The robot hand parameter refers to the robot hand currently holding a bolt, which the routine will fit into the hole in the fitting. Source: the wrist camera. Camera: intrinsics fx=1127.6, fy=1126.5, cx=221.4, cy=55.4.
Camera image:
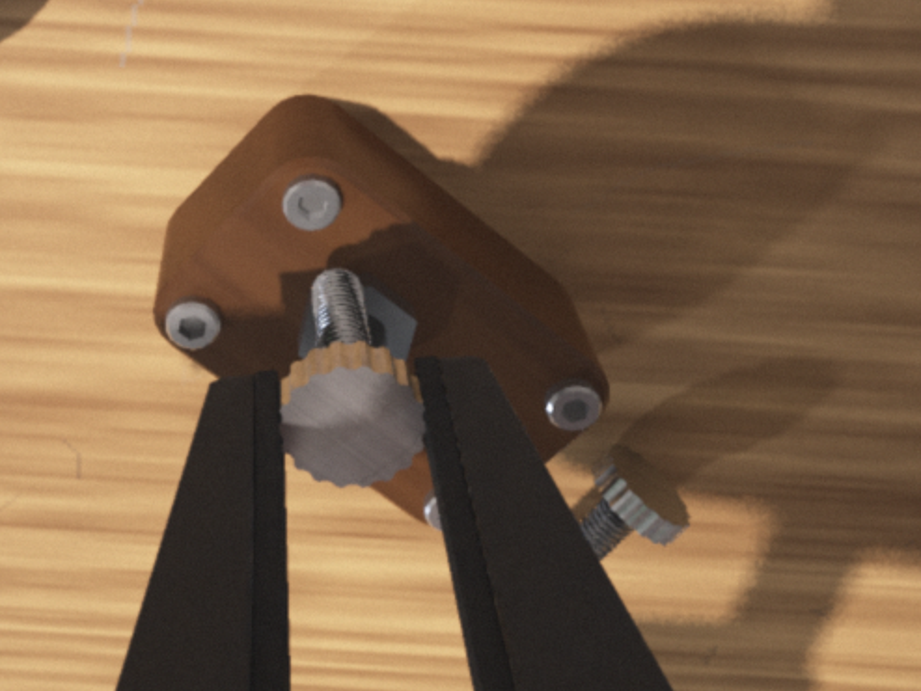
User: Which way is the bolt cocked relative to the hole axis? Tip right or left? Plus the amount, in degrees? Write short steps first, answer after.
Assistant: Tip at (337, 289)
20 mm back along its center line: (349, 399)
If it were straight, that would be at (349, 399)
The difference has a component of 0.0 px left
At about 10.09 px/mm, that's 0.0 / 10.09 = 0.0 mm
Its rear end leans asin(0.0 / 20) = 0° that way
Final answer: 0 deg
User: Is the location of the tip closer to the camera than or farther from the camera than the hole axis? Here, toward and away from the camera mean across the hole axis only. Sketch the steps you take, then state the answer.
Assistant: Tip at (337, 289), hole at (357, 338)
Gap along the axis ≈ 2.8 mm
Pushed straight in, it lands at (335, 276)
Its miss has a component of 64.2 px closer to the camera
Scale that way ≈ 7.14 px/mm
Offset = 64.2 / 7.14 = 9.0 mm
Final answer: closer
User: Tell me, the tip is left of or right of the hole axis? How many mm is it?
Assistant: 1.7 mm left
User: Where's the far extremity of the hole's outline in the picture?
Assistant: (360, 363)
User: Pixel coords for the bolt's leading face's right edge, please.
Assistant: (362, 286)
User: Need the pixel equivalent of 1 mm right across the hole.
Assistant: 8.3
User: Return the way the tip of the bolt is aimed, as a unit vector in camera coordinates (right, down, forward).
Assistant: [0.04, -0.36, 0.93]
